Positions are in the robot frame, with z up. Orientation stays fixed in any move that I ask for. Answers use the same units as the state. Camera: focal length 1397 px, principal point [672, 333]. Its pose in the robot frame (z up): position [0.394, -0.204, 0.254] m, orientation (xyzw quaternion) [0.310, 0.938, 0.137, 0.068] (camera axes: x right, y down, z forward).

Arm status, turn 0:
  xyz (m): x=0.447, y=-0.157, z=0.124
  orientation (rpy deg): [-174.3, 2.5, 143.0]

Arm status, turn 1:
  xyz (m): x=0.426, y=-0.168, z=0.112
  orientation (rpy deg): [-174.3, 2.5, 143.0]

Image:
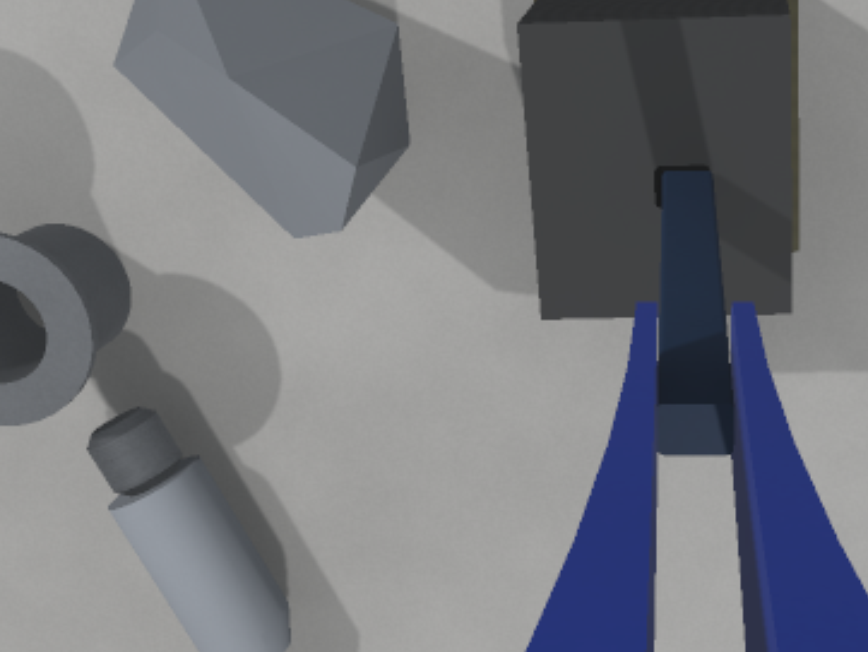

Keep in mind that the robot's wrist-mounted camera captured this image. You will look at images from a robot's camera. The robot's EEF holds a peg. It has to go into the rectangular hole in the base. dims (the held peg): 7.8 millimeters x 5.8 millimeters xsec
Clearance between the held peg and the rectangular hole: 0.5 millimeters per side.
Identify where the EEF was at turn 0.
x=0.447, y=-0.157, z=0.124
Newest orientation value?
[-174.3, 2.5, 143.0]
